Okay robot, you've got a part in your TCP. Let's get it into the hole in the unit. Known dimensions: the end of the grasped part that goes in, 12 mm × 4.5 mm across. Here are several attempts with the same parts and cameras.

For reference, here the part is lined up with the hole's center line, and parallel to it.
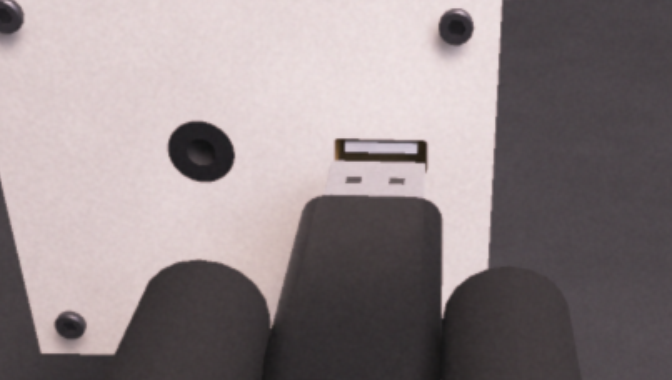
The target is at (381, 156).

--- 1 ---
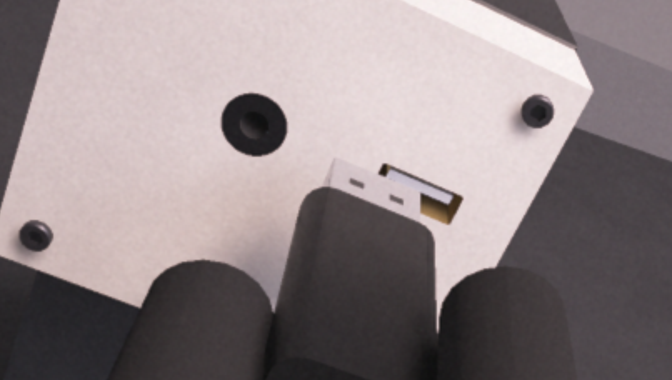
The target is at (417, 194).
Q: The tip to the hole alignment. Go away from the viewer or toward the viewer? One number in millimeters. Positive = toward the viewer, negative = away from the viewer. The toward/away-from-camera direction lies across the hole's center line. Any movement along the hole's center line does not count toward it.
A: -4.4

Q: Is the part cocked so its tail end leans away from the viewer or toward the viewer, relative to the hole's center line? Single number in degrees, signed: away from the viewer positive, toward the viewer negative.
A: 0

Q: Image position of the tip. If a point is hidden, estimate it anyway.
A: (371, 188)

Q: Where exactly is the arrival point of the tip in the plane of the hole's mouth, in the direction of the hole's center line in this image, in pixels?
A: (374, 162)

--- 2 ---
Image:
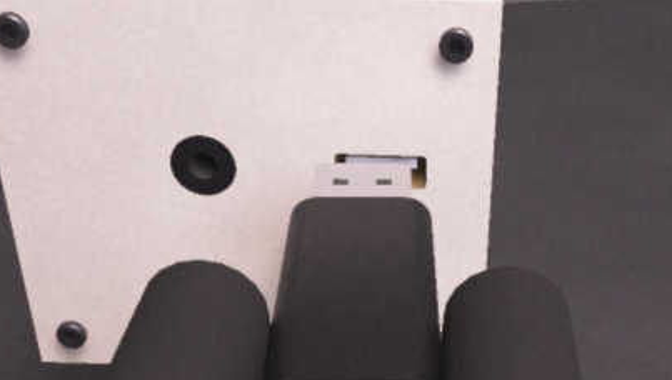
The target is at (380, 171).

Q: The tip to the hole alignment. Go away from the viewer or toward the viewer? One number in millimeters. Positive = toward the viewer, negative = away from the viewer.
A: -1.9

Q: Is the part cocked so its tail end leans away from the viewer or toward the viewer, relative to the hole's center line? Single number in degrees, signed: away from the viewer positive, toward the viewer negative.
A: -1

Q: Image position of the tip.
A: (363, 178)

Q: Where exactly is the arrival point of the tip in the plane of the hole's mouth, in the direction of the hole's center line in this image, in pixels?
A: (367, 156)

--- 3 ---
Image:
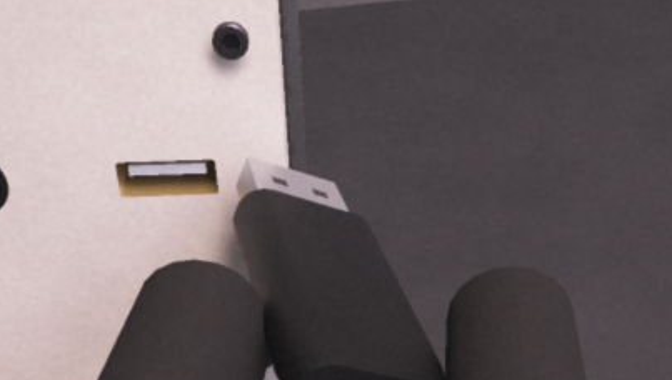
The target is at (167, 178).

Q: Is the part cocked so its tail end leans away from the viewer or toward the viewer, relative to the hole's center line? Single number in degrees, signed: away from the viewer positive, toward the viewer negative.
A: -2

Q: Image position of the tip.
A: (285, 184)

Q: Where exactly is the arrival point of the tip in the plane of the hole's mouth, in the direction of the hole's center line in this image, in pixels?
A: (285, 173)
